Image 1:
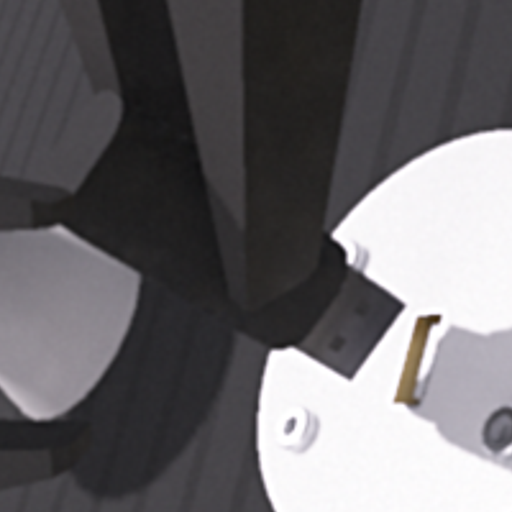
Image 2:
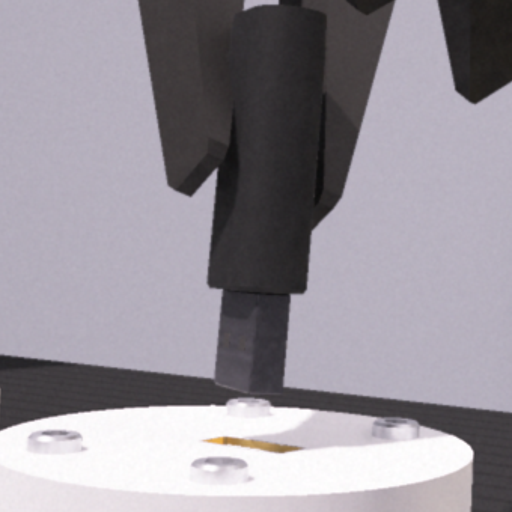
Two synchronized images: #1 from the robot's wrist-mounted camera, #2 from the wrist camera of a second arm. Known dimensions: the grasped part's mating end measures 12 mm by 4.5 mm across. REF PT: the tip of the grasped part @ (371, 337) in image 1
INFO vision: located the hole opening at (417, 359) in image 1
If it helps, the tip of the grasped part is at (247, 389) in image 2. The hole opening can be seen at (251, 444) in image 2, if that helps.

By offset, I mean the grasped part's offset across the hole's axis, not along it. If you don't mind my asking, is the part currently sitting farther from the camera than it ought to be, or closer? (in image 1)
farther
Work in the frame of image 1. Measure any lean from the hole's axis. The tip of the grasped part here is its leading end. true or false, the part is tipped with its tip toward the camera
false
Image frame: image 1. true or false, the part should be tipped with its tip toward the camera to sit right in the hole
true
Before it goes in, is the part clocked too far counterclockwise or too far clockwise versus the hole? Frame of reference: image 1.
clockwise
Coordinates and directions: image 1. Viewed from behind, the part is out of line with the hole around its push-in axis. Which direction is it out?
Clockwise
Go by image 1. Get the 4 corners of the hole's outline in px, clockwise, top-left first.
(415, 314), (445, 311), (419, 406), (390, 406)
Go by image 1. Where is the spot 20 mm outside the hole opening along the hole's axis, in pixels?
(304, 291)
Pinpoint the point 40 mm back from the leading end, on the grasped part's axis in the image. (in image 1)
(129, 185)
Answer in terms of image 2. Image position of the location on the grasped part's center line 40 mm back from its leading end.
(275, 72)
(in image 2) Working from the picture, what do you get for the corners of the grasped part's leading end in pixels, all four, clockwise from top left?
(212, 384), (245, 384), (283, 395), (248, 394)
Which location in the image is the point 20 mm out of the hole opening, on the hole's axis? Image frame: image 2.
(261, 281)
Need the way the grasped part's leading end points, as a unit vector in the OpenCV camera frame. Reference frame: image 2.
[-0.06, 0.98, -0.17]
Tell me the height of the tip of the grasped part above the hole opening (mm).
7 mm
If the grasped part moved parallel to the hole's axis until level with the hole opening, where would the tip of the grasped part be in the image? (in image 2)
(243, 446)
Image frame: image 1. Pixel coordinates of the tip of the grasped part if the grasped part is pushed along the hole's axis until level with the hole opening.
(409, 359)
